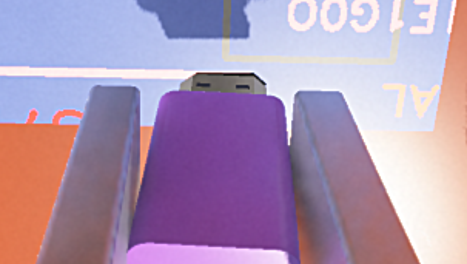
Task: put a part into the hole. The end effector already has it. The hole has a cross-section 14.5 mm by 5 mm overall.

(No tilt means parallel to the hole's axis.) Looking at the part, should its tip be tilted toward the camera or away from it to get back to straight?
away
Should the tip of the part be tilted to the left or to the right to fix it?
The tip should be tilted to the left.
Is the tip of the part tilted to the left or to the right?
The tip is tilted to the right.
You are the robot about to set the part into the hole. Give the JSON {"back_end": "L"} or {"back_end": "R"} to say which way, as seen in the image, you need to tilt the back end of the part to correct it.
{"back_end": "R"}
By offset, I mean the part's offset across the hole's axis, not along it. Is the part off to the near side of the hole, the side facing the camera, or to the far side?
near
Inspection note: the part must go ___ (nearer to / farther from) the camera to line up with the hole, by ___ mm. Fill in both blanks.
Farther from, 3.9 mm
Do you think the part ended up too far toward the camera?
Yes
